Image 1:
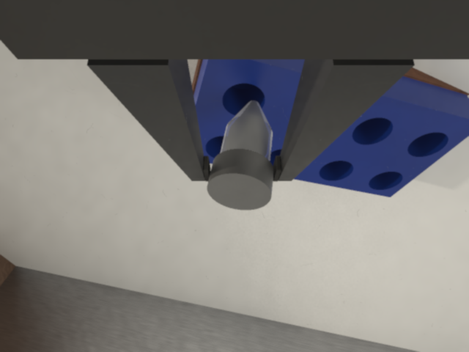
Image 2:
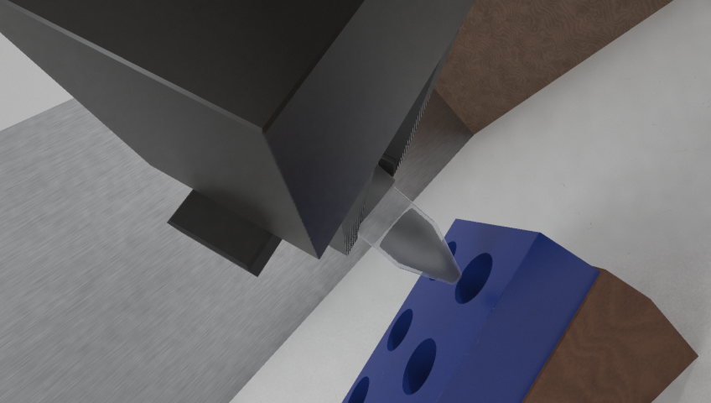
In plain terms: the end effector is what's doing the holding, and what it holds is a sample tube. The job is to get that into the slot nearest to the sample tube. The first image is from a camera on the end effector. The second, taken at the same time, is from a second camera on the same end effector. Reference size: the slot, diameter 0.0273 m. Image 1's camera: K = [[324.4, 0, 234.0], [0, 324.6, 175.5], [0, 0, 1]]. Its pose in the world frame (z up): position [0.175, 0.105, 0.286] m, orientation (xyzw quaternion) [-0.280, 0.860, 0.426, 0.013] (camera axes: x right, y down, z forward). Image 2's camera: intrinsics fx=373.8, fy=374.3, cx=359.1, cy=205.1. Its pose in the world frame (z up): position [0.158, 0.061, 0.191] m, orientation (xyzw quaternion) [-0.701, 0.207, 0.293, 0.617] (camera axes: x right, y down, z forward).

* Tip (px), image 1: (253, 104)
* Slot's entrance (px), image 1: (243, 100)
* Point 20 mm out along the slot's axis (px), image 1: (244, 123)
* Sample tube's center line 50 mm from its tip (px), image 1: (242, 169)
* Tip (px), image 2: (456, 279)
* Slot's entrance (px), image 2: (472, 277)
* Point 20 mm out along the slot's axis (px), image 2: (437, 255)
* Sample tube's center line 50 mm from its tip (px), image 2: (372, 207)
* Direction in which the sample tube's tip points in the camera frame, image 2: [0.76, 0.65, 0.03]
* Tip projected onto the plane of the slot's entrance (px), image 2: (472, 288)
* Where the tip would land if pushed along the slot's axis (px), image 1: (253, 95)
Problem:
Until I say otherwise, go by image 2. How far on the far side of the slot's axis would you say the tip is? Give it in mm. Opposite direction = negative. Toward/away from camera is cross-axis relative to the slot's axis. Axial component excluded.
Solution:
-5.9
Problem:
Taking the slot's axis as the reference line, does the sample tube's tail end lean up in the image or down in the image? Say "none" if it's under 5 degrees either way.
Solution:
Up
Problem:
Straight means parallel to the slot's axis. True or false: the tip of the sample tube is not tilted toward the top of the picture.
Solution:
True
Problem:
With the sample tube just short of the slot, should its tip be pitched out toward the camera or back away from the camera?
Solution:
Back away from the camera
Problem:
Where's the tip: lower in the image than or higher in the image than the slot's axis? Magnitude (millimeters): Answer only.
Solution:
Lower, 4.3 mm
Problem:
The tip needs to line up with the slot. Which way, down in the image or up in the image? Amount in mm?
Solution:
Up, 4.3 mm
